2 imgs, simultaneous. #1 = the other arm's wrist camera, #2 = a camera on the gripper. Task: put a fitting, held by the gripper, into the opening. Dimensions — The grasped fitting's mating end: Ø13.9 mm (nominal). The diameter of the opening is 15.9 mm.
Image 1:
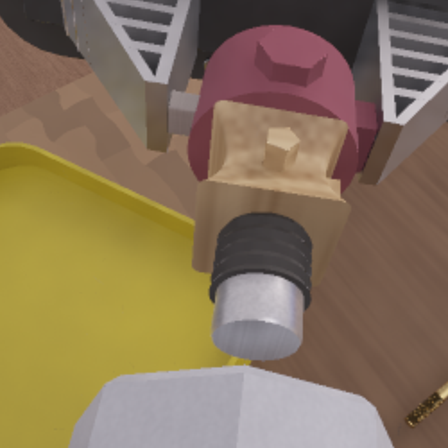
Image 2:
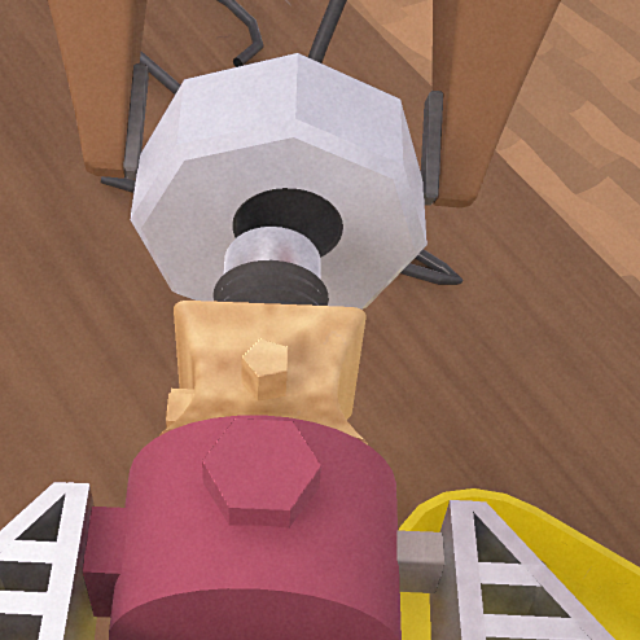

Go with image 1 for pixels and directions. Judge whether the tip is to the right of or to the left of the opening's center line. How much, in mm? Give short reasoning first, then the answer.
Tip at (255, 341), opening at (231, 418)
Gap along the axis ≈ 10.1 mm
Pushed straight in, it lands at (249, 409)
Its miss has a component of 16.7 px to the right
Scale that way ≈ 7.12 px/mm
Offset = 16.7 / 7.12 = 2.3 mm
Answer: 2.3 mm right
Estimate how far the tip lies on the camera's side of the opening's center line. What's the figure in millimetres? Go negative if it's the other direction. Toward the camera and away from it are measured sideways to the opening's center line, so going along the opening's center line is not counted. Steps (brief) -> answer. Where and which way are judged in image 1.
Image 1: tip at (255, 341), opening at (231, 418)
Image 2: tip at (272, 258), opening at (287, 227)
Let g be the gap along the axis, d the offset away from image 1's camera, and s the offset to the right in image 1
s ≈ 2.3 mm
In image 1 it looks 10.9 mm out along the axis: 0.95 g - 0.32 d = 10.9
In image 2 it looks 4.4 mm out along the axis: 0.73 g + 0.68 d - 0.05 s = 4.4
Solving: g = 10.1 mm, d = -4.2 mm
Answer: 4.2
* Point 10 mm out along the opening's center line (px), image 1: (239, 353)
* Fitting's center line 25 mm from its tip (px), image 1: (267, 213)
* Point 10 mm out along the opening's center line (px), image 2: (285, 277)
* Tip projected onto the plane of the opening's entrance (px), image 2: (275, 207)
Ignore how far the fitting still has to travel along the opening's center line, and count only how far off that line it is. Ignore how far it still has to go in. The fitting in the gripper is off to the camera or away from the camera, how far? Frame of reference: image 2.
To the camera, 4.3 mm.
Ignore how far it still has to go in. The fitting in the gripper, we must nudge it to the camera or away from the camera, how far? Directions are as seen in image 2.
Away from the camera, 4.3 mm.
